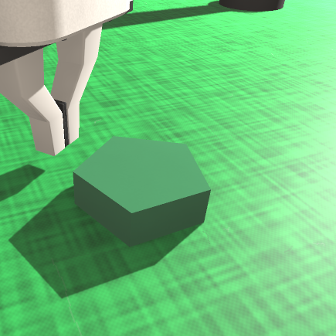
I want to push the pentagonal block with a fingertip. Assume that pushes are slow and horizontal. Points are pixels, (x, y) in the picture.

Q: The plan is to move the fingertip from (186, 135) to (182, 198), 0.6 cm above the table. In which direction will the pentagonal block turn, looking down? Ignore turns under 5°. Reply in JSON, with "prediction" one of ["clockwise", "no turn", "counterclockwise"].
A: {"prediction": "clockwise"}
